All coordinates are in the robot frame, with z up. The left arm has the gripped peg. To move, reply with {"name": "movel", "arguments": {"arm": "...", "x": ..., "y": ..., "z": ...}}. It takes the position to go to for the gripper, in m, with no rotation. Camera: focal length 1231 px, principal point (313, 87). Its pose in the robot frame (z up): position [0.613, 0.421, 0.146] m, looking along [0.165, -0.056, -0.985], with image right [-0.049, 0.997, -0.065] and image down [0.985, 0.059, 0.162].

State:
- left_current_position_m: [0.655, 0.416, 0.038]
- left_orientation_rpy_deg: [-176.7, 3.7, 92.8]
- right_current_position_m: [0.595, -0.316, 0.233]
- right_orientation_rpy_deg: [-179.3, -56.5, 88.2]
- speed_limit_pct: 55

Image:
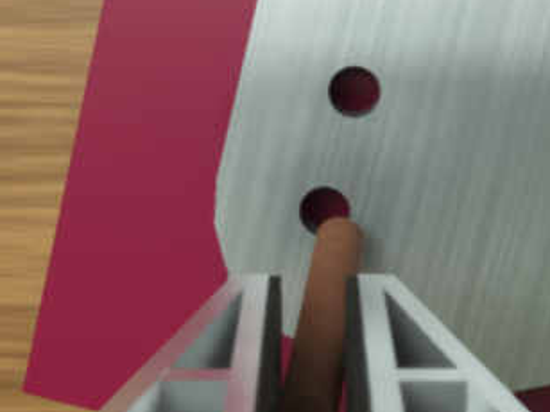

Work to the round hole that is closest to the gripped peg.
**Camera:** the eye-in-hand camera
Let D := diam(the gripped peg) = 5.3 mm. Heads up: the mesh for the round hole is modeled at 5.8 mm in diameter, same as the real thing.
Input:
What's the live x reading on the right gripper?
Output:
0.595
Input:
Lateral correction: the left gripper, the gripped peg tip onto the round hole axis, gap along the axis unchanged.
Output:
{"name": "movel", "arguments": {"arm": "left", "x": 0.652, "y": 0.414, "z": 0.038}}
